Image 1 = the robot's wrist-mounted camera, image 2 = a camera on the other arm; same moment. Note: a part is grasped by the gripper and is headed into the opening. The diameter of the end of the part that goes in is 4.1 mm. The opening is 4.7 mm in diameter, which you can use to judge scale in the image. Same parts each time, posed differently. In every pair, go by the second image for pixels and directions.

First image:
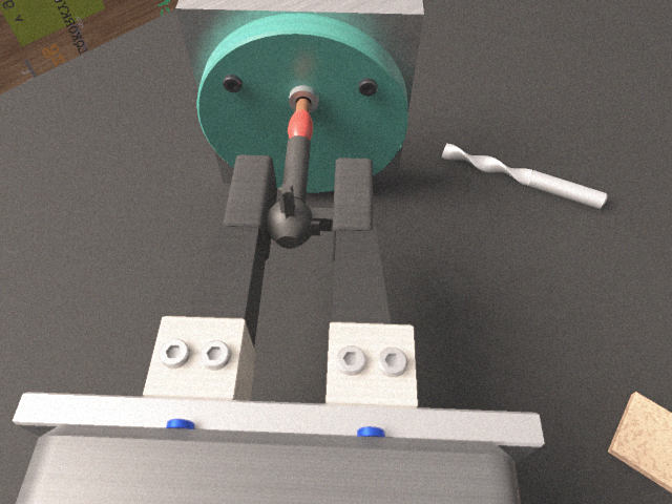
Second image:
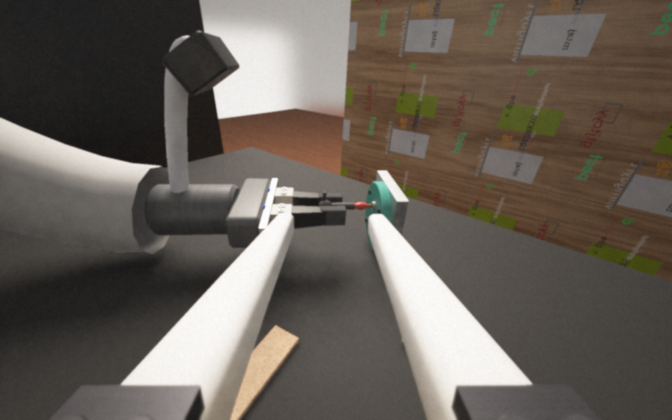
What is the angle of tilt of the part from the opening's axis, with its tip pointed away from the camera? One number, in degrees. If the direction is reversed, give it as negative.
0
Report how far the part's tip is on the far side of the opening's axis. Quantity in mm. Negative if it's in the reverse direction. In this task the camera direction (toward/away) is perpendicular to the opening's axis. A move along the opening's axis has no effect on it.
0
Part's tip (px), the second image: [372, 206]
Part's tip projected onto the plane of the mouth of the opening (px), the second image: [372, 206]
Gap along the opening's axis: 0 mm

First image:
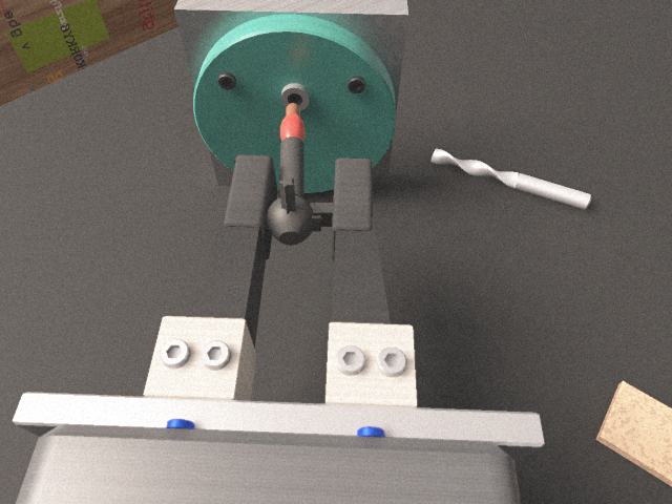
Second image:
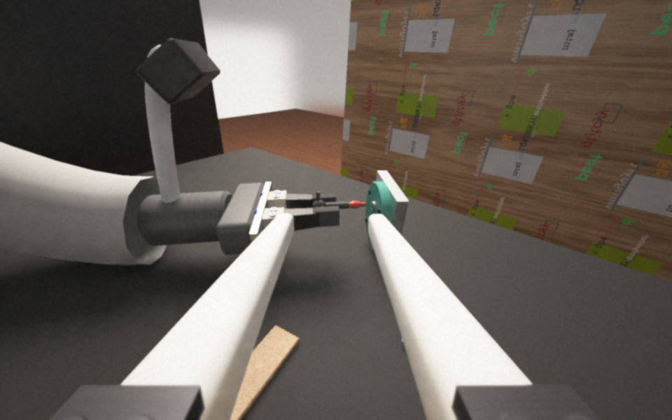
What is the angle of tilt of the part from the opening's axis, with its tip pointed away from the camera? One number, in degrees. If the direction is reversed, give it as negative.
4
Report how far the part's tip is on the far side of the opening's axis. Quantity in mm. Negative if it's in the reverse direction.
-1
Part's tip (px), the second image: [365, 204]
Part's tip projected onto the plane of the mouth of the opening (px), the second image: [372, 204]
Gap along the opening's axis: 6 mm

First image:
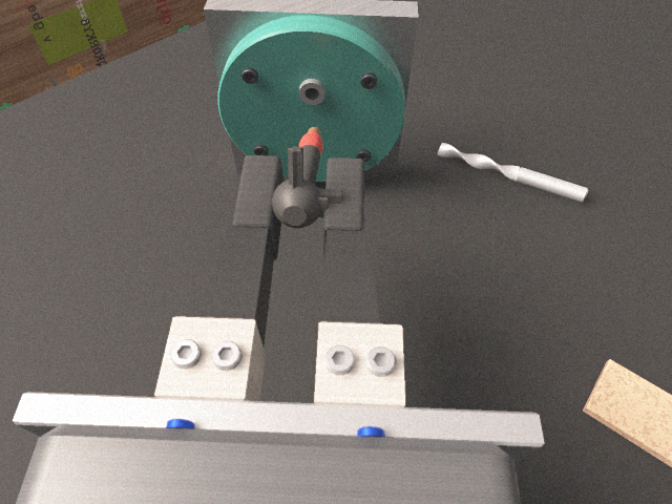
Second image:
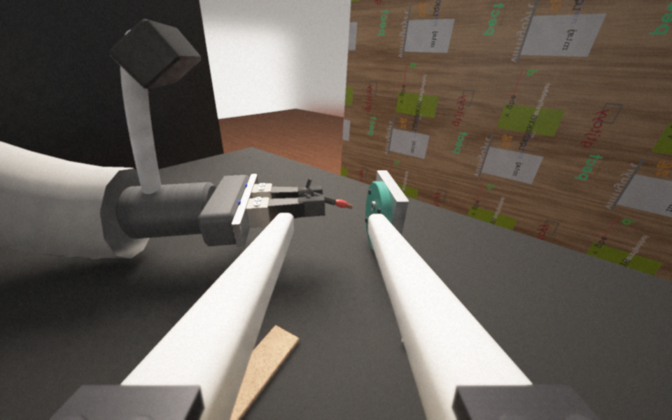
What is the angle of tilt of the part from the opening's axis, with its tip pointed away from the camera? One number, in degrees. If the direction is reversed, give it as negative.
9
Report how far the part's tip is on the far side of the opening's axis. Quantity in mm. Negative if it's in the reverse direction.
-3
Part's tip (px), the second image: [352, 207]
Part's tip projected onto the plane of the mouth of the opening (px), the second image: [372, 206]
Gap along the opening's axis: 20 mm
